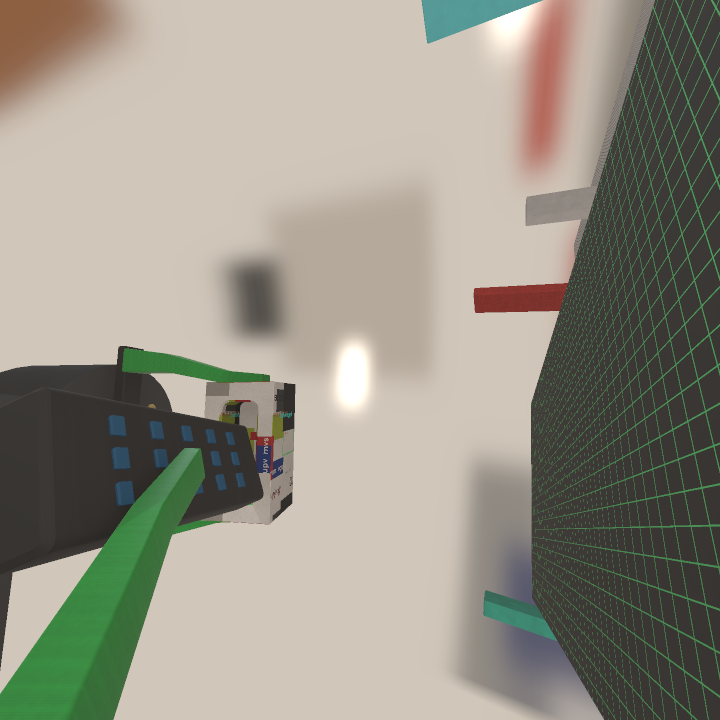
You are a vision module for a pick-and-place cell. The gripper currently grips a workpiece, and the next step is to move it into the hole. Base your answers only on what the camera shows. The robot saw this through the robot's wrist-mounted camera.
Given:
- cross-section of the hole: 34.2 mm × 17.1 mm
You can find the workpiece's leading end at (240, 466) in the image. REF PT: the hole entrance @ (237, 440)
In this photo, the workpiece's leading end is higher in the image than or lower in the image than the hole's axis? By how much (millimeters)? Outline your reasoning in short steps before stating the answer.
Tip at (240, 466), hole at (237, 440)
Gap along the axis ≈ 5.0 mm
Pushed straight in, it lands at (246, 463)
Its miss has a component of 25.0 px toward the bottom of the picture
Scale that way ≈ 2.27 px/mm
Offset = 25.0 / 2.27 = 11.0 mm
Answer: Lower, 11.0 mm
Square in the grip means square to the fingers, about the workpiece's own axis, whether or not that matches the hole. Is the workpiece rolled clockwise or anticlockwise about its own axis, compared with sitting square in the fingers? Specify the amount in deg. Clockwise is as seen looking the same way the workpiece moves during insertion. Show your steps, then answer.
Across its tip, its midline runs from (232, 433) to (249, 500)
Square in the fingers, that would run from (244, 431) to (236, 503)
So it's rolled about 23° anticlockwise
Answer: Anticlockwise, 23°
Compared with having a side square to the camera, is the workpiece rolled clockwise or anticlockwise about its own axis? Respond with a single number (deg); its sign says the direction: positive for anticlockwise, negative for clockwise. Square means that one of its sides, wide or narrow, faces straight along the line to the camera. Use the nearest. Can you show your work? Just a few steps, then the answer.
Across its tip, its midline runs from (232, 433) to (249, 500)
Square to the camera, that would run from (243, 431) to (237, 503)
So it's rolled about 20° anticlockwise
Answer: 20
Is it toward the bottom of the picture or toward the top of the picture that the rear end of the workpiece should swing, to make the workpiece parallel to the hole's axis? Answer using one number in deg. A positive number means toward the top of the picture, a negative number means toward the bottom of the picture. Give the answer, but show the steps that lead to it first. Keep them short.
Tip at (240, 466)
50 mm back along its center line: (144, 469)
If it were straight, that would be at (144, 506)
The difference has a component of 34.4 px toward the top of the picture
At about 3.74 px/mm, that's 34.4 / 3.74 = 9.2 mm
Its rear end leans asin(9.2 / 50) = 11° that way, so its tip points toward the bottom of the picture
Answer: -11
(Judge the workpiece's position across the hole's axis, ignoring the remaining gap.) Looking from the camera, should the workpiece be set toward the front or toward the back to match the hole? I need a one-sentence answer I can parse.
It should be set toward the back.
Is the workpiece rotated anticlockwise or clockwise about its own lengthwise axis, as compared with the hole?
Anticlockwise
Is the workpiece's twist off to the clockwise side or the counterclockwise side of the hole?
counterclockwise
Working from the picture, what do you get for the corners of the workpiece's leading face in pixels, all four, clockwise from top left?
(220, 439), (245, 428), (262, 495), (236, 506)
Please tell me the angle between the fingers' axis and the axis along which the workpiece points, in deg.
37°
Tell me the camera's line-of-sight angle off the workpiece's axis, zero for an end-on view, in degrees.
30°
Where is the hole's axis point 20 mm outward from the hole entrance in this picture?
(209, 447)
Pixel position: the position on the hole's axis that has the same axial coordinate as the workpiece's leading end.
(231, 442)
